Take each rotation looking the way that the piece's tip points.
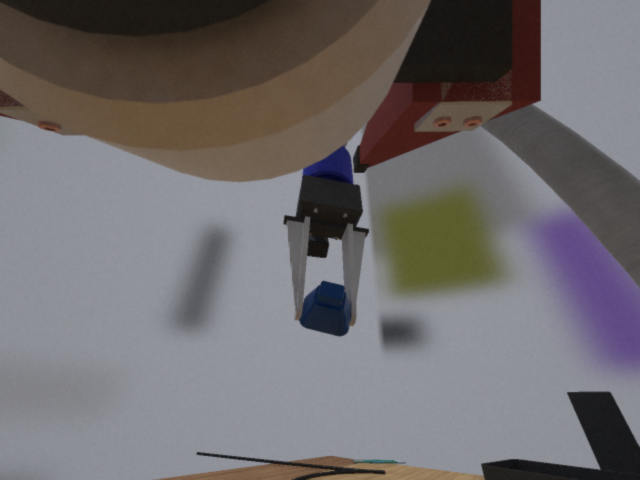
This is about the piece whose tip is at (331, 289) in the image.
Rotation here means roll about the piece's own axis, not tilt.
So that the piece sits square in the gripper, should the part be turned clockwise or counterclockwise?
Clockwise
